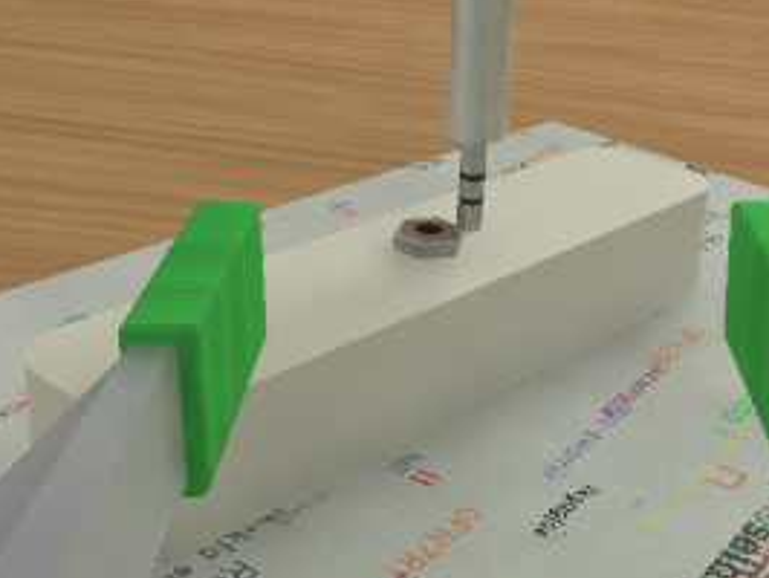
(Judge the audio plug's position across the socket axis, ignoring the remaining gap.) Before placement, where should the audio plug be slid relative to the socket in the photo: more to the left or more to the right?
It should be slid more to the left.
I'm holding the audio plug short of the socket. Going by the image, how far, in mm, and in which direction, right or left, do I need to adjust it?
5.5 mm, left
